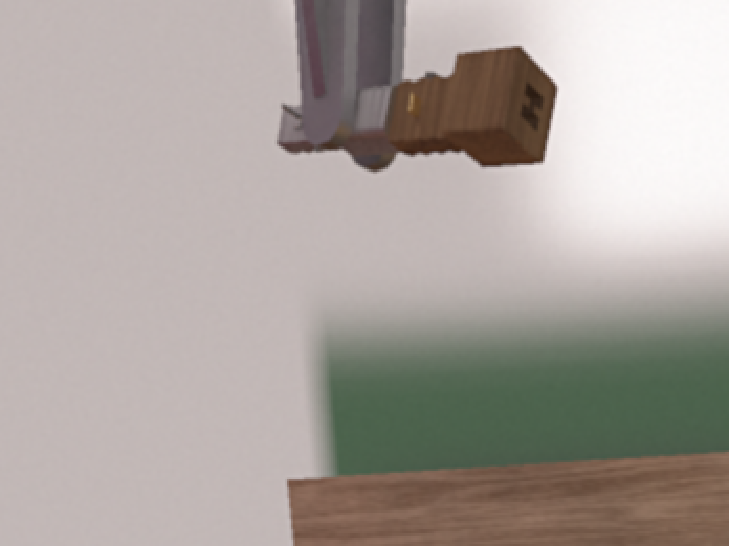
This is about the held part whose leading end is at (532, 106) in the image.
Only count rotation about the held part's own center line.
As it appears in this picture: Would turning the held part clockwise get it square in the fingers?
No

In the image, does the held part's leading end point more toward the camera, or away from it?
Toward
